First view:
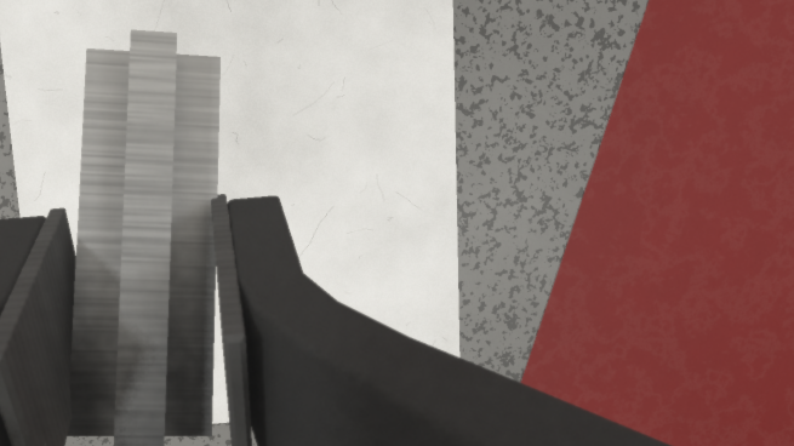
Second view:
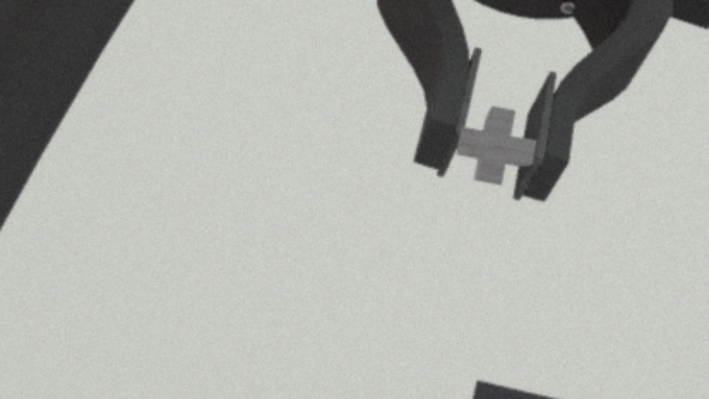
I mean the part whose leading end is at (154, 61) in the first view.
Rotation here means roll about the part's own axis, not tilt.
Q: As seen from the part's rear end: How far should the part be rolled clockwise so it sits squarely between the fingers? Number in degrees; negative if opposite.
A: -6
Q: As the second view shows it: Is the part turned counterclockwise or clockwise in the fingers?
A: Counterclockwise
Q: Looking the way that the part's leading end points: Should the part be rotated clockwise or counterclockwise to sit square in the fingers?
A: Counterclockwise
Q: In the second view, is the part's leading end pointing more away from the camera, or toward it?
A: Toward
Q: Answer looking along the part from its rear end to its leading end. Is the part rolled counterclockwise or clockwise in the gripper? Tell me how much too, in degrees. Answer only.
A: 6 degrees clockwise
